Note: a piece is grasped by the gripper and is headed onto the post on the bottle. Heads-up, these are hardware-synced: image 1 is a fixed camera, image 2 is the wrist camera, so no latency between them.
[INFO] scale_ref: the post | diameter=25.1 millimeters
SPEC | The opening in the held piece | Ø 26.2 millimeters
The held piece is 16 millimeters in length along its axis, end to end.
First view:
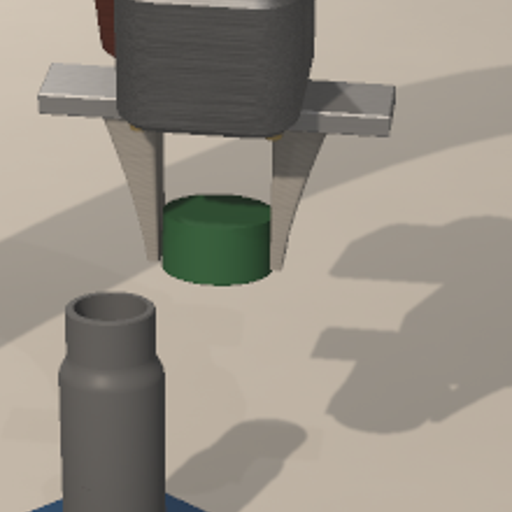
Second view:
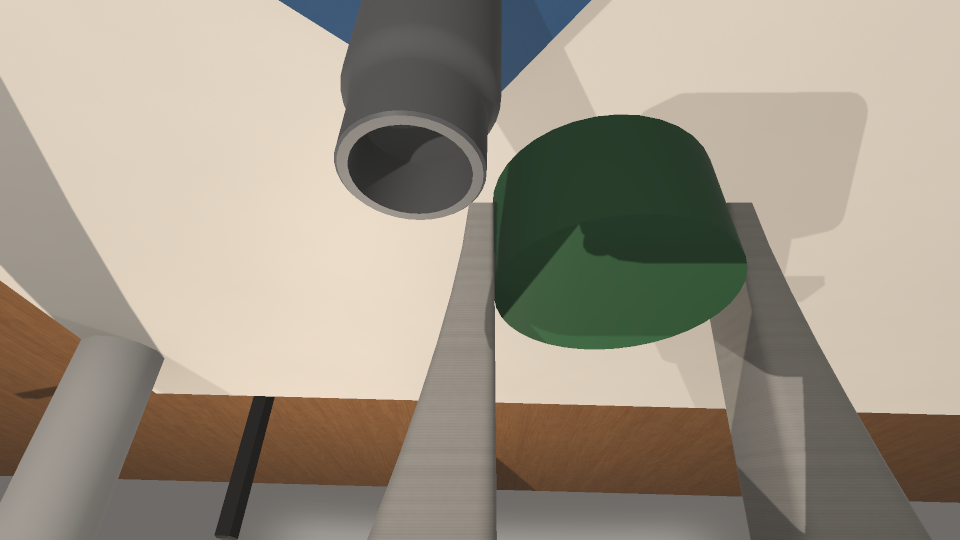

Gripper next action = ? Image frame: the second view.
Shift the piece 29 mm left and 6 mm to the far side. Then guide it straight on.
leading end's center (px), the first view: (217, 267)
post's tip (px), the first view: (110, 307)
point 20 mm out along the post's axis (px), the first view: (108, 237)
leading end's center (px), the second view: (599, 200)
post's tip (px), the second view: (410, 173)
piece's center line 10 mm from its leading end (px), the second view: (609, 256)
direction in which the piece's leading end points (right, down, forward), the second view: [0.00, -0.81, 0.59]
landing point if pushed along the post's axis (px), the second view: (592, 147)
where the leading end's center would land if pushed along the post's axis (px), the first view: (217, 304)
